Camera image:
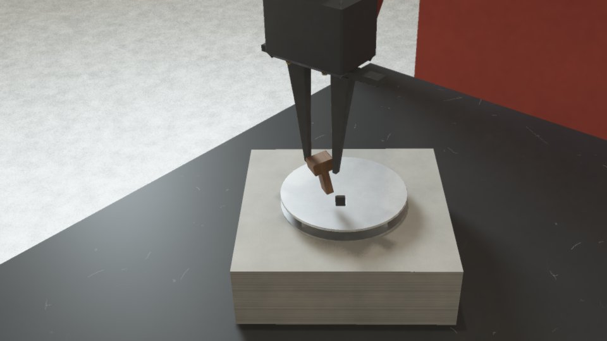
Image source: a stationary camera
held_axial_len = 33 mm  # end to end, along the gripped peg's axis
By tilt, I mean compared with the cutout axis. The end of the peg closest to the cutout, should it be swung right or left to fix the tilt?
It should be swung left.
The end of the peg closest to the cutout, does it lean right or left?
It leans right.
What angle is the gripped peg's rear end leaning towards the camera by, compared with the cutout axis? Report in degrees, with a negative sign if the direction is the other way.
-2.4
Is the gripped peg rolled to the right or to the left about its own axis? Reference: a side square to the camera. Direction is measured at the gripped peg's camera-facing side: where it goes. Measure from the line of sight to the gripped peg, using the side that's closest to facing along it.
Right
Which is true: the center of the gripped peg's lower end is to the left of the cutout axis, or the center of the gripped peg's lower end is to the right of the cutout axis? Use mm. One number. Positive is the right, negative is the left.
-11.1
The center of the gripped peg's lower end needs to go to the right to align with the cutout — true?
Yes
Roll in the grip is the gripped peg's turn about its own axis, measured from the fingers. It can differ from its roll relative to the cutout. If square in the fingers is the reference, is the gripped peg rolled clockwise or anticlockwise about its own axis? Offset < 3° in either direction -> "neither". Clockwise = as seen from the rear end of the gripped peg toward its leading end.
Clockwise
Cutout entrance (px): (340,200)
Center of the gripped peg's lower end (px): (327,190)
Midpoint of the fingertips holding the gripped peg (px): (321,167)
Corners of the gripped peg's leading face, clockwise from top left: (321,188), (328,185), (334,192), (327,194)
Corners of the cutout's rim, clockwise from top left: (335,195), (345,195), (345,205), (335,206)
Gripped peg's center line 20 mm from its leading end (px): (322,170)
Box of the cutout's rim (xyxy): [335, 195, 345, 206]
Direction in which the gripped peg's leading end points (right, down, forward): [0.23, 0.84, 0.50]
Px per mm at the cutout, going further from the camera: 0.7
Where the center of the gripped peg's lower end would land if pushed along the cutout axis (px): (327,201)
